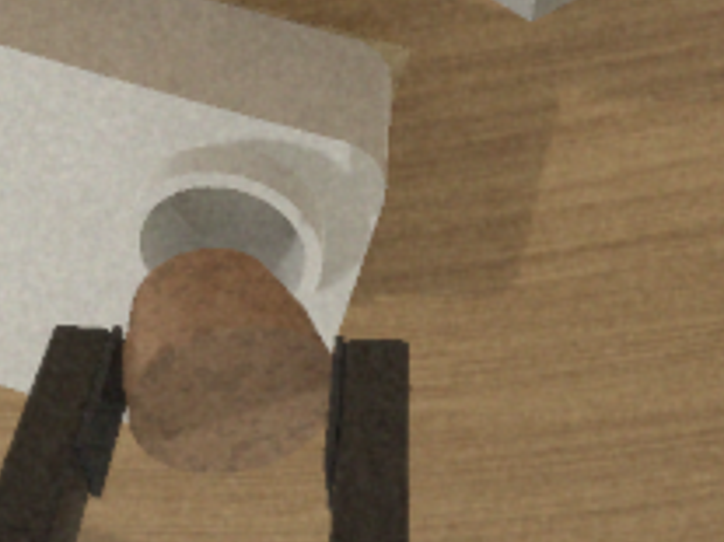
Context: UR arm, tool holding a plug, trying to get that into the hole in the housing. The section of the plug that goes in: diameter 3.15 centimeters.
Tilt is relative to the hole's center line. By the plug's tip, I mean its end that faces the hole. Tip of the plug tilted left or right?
Left
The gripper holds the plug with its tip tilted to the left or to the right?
The tip is tilted to the left.
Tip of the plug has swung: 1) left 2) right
1
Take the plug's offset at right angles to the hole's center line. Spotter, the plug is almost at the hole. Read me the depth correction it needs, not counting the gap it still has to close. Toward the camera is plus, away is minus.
-8.0 mm
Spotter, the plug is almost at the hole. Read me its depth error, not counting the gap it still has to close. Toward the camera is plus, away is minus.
+8.0 mm
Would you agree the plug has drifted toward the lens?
Yes
